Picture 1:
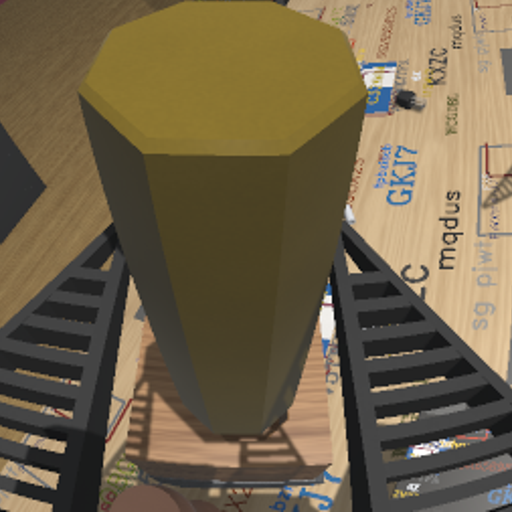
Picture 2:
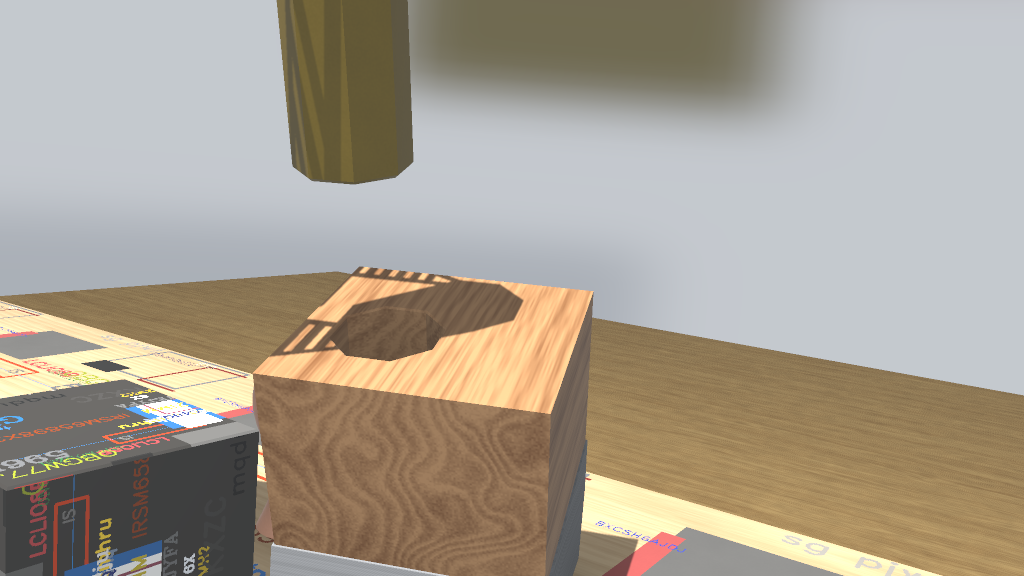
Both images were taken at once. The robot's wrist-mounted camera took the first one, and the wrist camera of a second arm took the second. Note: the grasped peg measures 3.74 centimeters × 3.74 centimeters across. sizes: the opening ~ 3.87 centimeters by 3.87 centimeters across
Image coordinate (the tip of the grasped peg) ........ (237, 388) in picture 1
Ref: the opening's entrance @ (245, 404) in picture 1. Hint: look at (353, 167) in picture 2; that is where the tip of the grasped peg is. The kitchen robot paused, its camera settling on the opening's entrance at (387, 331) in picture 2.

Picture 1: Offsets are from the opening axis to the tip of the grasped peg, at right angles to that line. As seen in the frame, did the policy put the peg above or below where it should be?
Below
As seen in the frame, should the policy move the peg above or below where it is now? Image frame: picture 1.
Above
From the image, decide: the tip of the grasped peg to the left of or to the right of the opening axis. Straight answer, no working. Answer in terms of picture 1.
Left
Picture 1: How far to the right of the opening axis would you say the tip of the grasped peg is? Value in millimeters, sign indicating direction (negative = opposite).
-2.4
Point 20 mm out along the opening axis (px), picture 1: (245, 393)
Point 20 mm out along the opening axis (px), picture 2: (385, 281)
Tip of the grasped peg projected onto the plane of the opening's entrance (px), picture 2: (364, 325)
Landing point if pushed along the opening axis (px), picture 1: (240, 423)
